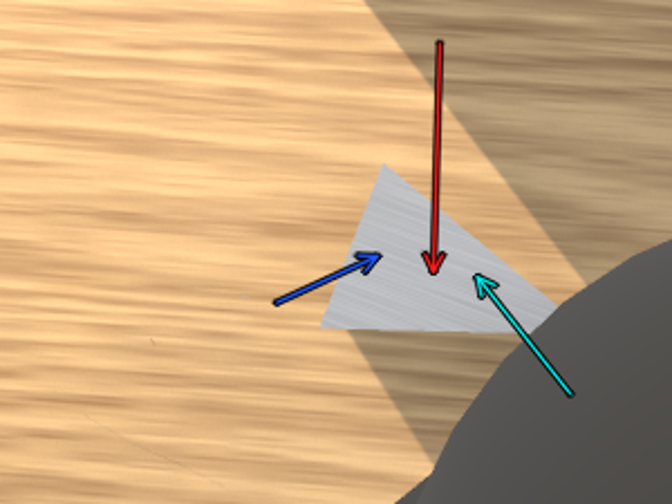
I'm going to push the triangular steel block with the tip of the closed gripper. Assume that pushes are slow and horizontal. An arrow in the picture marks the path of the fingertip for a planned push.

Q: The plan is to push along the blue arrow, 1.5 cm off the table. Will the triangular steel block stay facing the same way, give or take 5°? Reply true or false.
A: false
